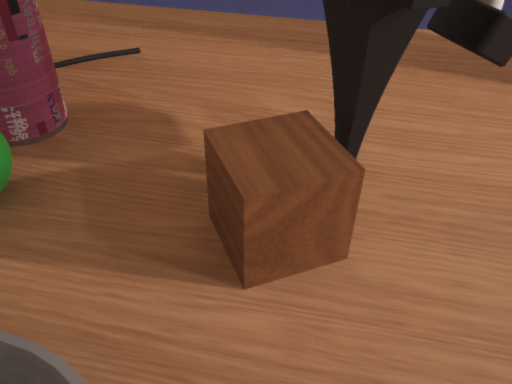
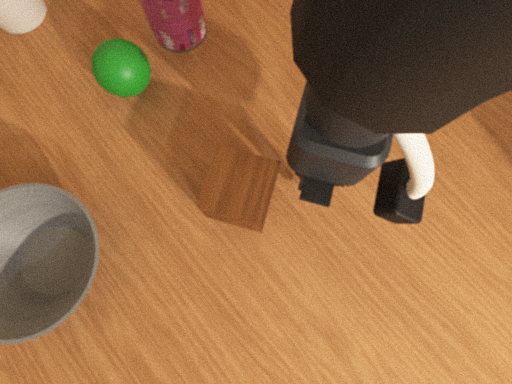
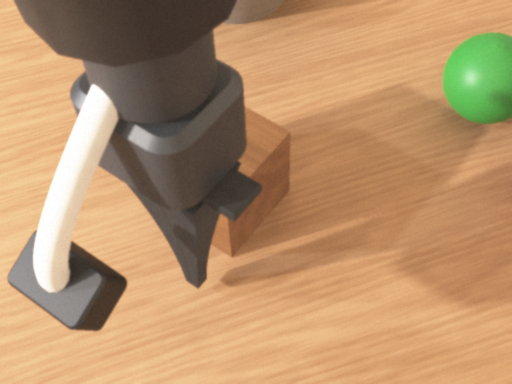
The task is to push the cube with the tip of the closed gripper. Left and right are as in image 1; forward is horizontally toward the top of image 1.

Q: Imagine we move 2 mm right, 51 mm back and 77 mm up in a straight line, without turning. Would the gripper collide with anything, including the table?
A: No.
